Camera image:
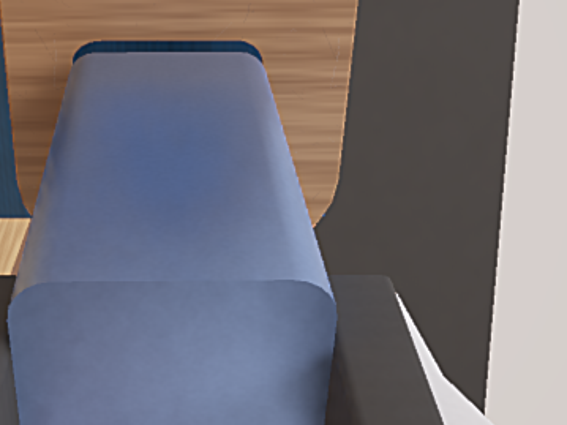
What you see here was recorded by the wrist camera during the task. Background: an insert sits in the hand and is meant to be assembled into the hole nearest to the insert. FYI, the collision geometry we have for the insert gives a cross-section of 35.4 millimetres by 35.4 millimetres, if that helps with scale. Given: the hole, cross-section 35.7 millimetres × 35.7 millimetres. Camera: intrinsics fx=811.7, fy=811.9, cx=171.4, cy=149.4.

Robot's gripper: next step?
It's lined up and straight, so slide it straight in.

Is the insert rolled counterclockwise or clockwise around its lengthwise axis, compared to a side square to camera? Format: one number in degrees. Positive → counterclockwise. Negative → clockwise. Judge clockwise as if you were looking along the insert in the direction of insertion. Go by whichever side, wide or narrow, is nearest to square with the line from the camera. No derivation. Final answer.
-0.8

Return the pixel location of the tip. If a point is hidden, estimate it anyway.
[167, 141]

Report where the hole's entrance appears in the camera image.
[167, 127]

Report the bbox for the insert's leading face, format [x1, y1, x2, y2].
[67, 51, 267, 221]

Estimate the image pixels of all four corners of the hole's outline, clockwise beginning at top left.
[69, 40], [264, 39], [255, 206], [79, 207]

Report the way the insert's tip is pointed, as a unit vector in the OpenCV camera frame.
[-0.01, -0.47, 0.88]

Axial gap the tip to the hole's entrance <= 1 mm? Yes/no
No

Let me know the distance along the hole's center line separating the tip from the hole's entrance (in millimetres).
5.5 mm

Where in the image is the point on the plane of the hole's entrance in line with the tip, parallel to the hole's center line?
[167, 128]
